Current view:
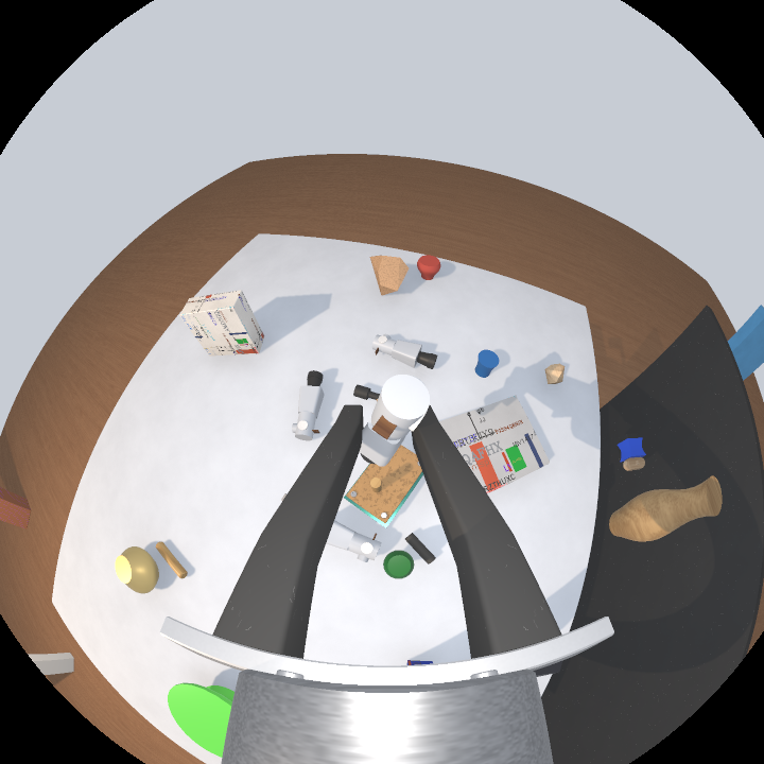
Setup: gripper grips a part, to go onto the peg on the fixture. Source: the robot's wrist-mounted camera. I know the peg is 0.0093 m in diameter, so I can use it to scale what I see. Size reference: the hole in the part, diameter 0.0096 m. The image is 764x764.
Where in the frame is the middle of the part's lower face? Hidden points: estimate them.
[374, 450]
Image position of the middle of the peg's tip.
[375, 482]
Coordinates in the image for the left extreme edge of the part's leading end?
[359, 449]
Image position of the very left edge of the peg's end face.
[370, 482]
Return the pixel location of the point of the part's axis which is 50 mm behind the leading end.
[390, 422]
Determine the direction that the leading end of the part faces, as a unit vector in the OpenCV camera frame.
[-0.20, 0.48, 0.86]
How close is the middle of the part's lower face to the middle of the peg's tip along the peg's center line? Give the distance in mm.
Can't tell exactly from nearly end-on: about 58 to 83 mm. A side view would settle it.
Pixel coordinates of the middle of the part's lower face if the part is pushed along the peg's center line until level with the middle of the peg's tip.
[377, 472]
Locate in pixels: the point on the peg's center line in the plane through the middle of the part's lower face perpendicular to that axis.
[371, 463]
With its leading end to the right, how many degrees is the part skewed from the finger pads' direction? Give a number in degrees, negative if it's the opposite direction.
-11.6
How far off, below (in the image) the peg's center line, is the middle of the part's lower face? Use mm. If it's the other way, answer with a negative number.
-9.2
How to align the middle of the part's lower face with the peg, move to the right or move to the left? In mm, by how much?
left, 1.4 mm
